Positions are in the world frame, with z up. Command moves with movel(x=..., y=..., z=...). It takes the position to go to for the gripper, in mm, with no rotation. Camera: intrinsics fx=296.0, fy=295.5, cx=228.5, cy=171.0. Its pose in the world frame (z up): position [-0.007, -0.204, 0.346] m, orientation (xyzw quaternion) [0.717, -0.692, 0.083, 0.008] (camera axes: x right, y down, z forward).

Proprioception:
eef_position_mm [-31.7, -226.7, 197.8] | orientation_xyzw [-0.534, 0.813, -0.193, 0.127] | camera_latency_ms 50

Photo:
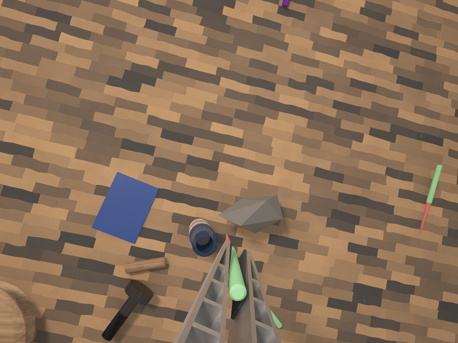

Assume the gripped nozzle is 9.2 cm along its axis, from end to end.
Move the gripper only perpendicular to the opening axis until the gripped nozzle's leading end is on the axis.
movel(x=-40.1, y=-213.2, z=197.8)
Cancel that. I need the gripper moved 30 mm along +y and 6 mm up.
movel(x=-31.7, y=-196.7, z=203.8)
